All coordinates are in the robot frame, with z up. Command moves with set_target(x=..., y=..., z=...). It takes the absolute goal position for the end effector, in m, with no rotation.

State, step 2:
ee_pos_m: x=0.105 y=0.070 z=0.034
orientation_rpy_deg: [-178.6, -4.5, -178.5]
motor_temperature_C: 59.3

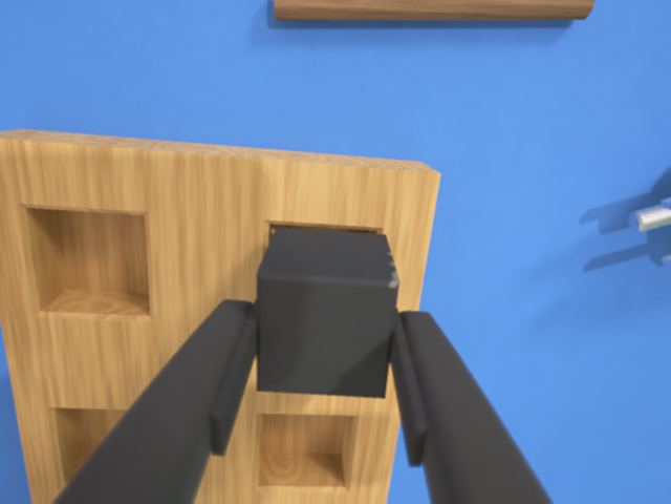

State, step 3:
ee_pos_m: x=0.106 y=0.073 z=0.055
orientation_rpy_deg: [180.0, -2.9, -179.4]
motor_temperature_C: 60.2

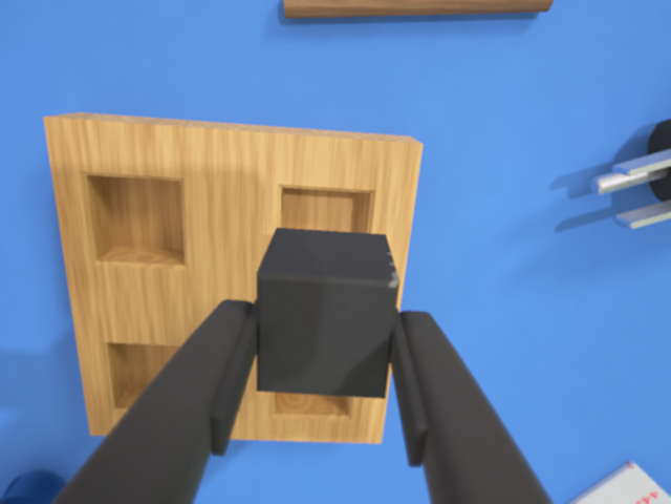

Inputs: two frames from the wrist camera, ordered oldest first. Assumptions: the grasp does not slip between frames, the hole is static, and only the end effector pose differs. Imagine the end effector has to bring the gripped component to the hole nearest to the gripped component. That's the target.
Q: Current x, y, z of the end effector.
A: x=0.106 y=0.073 z=0.055
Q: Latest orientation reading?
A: [180.0, -2.9, -179.4]
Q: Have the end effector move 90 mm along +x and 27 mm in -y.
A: set_target(x=0.196, y=0.046, z=0.055)
